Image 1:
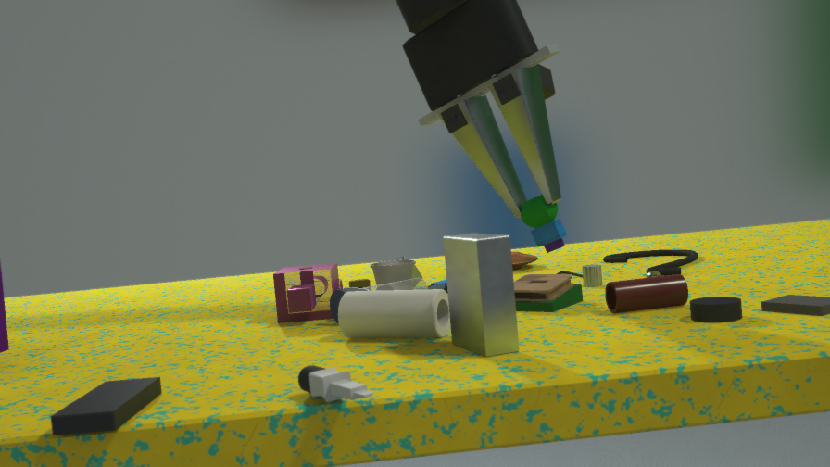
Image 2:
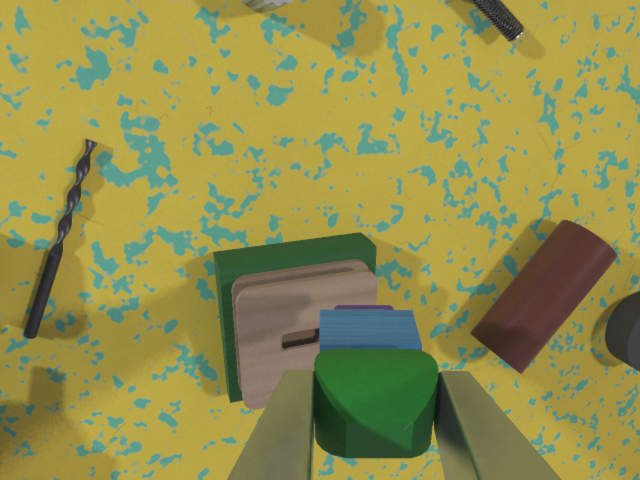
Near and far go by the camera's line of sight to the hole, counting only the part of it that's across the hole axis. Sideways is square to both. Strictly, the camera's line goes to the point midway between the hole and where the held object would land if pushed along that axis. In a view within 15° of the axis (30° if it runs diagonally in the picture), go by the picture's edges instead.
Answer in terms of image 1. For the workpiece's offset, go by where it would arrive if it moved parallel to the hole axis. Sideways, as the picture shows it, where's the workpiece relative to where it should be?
Too far right

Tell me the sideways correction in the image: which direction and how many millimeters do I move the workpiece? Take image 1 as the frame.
Left, 16.7 mm

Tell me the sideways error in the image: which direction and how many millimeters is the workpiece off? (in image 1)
Right, 16.7 mm

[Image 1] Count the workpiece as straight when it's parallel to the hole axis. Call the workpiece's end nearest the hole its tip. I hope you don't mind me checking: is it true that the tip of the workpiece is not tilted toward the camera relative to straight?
No

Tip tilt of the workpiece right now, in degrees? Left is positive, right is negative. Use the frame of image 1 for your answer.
-15°

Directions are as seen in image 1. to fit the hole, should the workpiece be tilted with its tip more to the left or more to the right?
left

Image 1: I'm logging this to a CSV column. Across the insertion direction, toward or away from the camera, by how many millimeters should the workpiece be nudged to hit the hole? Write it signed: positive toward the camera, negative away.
12.5
